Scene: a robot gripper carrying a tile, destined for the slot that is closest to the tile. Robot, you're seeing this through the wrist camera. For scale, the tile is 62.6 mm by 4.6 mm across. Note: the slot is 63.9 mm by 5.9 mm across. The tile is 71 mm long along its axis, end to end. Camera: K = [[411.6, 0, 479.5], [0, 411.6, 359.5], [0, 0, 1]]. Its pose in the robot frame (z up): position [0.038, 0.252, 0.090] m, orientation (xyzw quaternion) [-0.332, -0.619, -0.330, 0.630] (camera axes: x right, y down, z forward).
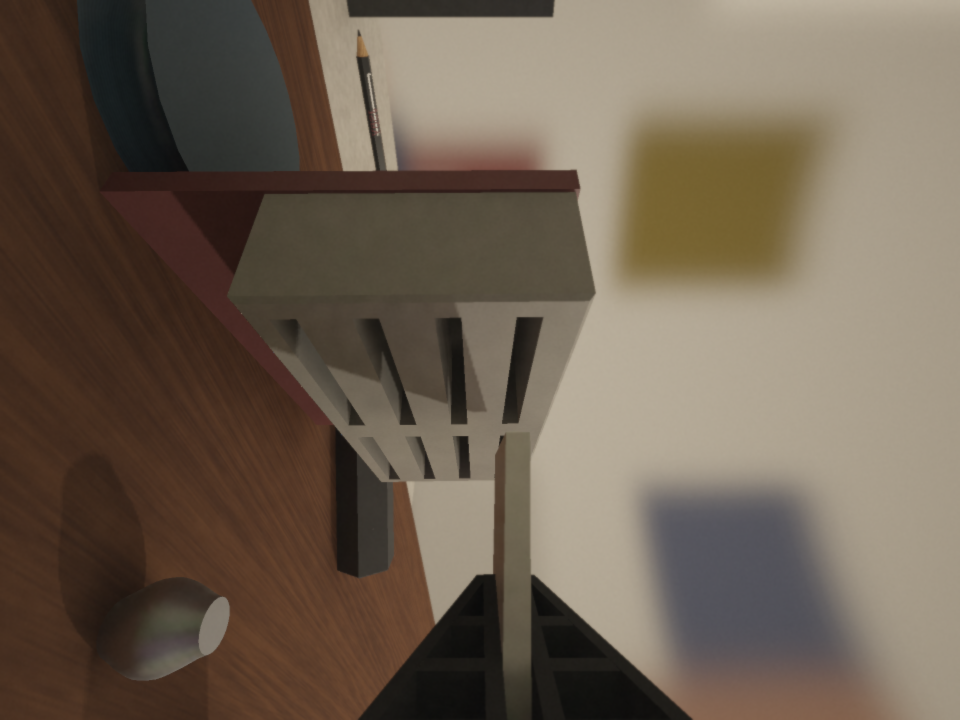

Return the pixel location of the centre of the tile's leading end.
(507, 446)
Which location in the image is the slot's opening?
(517, 382)
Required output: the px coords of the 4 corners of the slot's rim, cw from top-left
(516, 317), (543, 316), (518, 423), (501, 423)
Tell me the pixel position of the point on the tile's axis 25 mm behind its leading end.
(506, 549)
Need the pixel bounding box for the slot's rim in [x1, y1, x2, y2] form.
[501, 316, 543, 423]
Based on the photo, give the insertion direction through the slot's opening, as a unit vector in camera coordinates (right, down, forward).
[-0.02, -0.87, 0.50]
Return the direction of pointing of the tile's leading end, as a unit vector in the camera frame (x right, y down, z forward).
[0.03, -0.96, 0.29]
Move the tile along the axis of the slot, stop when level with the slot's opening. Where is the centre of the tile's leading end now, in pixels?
(504, 382)
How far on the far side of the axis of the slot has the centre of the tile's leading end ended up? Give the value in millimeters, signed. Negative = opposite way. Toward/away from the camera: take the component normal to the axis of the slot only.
-0.5
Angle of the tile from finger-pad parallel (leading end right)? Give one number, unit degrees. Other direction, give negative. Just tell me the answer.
2
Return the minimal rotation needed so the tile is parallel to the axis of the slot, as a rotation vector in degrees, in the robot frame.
[0, -3, -13]
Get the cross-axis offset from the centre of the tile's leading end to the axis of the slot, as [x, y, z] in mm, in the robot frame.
[0.0, 0.1, 3.8]
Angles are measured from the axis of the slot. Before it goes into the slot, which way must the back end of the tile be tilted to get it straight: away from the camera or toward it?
The back end must be tilted 13° toward the camera.
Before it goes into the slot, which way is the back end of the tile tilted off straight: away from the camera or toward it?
The back end is tilted 13° away from the camera.
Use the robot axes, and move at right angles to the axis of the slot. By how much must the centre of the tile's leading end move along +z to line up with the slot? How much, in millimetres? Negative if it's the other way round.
3.8
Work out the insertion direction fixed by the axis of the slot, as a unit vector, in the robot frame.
[-1.00, -0.07, 0.00]
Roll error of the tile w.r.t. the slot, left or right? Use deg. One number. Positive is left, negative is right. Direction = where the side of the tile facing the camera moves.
0
